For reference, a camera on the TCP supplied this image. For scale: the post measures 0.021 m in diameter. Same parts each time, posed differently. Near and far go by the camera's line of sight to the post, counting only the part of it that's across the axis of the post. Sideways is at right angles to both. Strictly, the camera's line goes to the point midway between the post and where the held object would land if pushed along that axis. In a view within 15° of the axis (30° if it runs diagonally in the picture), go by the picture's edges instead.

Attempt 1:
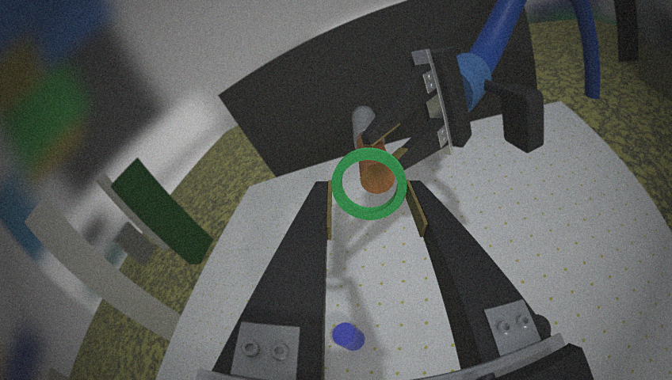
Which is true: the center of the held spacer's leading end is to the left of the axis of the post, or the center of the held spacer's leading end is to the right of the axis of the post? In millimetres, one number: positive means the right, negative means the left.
-5
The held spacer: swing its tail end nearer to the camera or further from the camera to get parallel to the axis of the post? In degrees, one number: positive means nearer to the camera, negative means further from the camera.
-9
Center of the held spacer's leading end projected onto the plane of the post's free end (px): [367, 170]
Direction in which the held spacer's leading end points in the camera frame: [0.19, -0.41, 0.89]

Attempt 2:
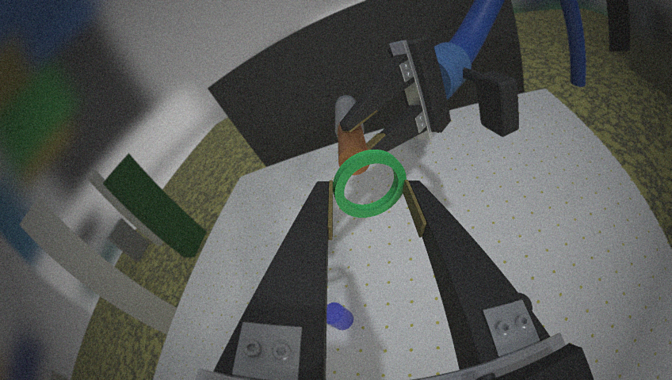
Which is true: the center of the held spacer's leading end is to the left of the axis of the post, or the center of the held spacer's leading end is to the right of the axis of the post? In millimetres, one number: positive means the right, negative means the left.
+6
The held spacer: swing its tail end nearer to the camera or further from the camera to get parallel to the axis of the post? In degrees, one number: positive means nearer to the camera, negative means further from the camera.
+3
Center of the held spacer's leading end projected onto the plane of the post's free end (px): [362, 154]
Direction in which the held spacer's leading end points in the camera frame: [-0.22, -0.56, 0.80]

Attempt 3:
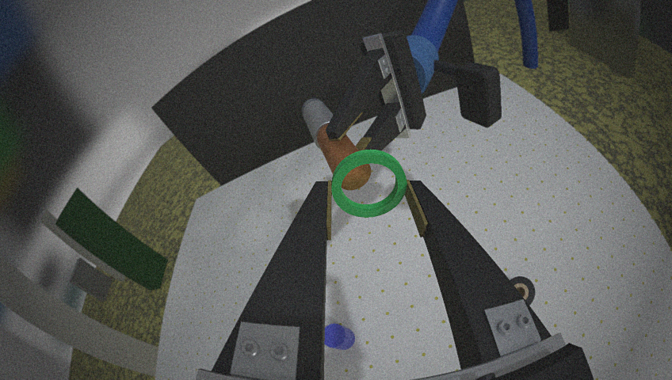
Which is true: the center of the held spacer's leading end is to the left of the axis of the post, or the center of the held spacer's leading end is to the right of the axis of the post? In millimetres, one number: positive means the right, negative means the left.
+5
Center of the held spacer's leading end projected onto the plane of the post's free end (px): [362, 173]
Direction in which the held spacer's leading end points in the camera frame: [-0.01, -0.57, 0.82]

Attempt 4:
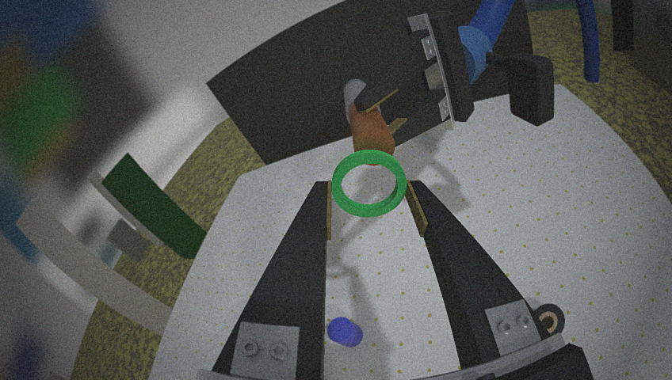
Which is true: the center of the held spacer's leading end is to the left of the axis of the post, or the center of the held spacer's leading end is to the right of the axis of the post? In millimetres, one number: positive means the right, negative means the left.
-7
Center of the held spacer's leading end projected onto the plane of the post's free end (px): [368, 180]
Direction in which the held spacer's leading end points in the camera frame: [0.04, -0.57, 0.82]

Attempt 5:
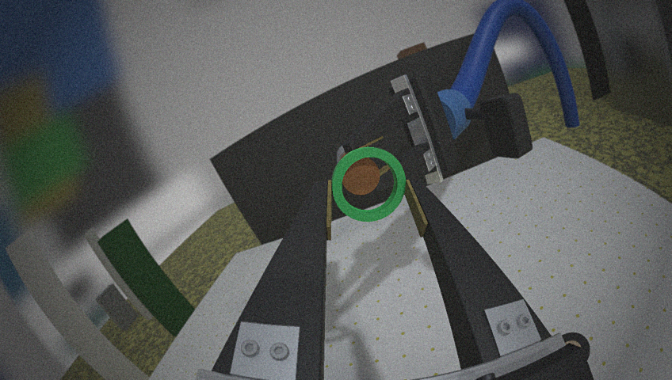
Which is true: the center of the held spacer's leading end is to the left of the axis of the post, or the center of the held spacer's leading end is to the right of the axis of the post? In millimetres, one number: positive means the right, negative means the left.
+4
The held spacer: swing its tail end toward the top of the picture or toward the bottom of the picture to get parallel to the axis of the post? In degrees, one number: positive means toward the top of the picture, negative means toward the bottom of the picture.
0
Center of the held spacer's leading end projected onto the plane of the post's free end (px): [367, 182]
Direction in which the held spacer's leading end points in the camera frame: [-0.10, -0.22, 0.97]

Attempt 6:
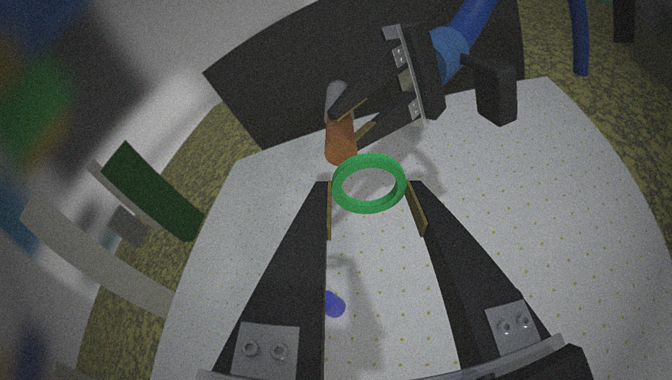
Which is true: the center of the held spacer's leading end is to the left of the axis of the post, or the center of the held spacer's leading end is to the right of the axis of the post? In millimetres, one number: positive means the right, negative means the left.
+14
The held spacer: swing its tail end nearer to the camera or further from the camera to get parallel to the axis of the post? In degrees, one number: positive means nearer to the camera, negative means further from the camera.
+5
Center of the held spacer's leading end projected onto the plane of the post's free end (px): [363, 152]
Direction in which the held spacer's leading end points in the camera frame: [-0.01, -0.71, 0.71]

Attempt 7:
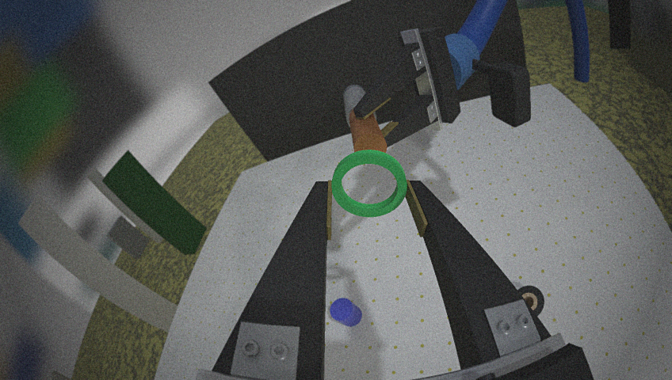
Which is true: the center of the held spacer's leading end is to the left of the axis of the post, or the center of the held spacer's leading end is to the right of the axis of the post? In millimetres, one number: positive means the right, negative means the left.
-5
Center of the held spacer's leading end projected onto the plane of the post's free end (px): [363, 155]
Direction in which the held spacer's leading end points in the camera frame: [0.12, -0.58, 0.80]

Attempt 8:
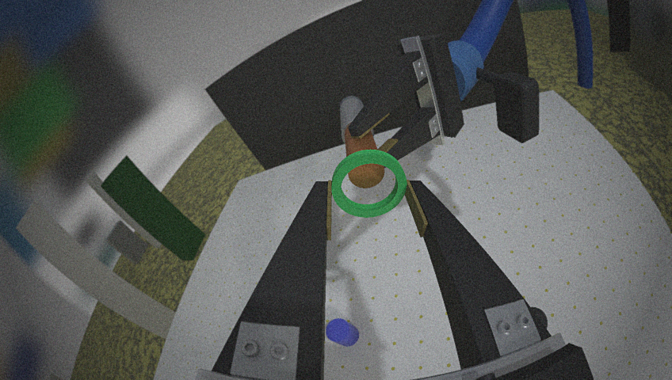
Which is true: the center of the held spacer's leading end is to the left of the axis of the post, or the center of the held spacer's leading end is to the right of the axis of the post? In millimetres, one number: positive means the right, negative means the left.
0
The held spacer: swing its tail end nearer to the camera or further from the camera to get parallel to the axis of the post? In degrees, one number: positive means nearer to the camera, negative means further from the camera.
0
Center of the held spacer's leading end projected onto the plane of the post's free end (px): [366, 173]
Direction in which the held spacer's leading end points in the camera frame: [-0.01, -0.57, 0.82]
